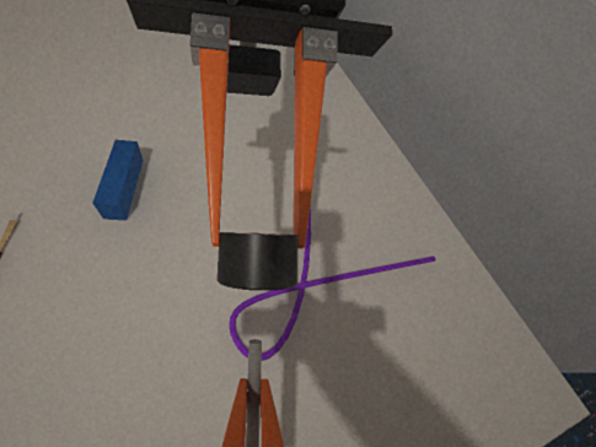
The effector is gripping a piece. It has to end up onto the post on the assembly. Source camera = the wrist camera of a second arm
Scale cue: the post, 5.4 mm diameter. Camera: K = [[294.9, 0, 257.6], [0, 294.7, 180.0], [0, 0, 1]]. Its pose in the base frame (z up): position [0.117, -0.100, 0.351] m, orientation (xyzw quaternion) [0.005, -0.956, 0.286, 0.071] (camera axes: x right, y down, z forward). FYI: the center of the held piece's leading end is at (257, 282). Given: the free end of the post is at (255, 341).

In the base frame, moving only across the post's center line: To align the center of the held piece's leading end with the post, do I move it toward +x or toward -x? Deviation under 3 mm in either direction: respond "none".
none

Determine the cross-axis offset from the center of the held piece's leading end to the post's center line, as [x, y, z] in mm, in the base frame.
[0.0, 0.0, 0.0]

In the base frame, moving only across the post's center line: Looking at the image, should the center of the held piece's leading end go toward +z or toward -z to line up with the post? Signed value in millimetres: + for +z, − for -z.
0

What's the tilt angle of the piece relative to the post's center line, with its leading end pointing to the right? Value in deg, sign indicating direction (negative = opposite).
0

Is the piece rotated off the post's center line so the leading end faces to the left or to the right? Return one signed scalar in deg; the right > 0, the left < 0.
0

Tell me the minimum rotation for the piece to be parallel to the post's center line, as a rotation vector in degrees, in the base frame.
[0, 0, 0]

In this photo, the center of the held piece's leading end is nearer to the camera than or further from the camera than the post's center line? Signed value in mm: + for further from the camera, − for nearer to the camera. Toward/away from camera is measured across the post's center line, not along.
0

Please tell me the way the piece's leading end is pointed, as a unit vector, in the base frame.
[0.00, 0.91, -0.41]

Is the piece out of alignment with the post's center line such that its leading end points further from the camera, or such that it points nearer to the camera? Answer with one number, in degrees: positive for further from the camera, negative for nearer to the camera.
0

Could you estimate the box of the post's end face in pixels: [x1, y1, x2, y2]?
[248, 339, 261, 344]

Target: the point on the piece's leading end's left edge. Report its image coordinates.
(217, 281)

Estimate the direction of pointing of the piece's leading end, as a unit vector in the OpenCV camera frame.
[-0.03, 0.99, -0.16]

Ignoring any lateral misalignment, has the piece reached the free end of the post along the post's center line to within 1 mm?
no

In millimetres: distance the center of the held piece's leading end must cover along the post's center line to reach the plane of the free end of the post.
24 mm

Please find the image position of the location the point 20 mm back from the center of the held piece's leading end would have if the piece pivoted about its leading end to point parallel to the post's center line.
(258, 235)
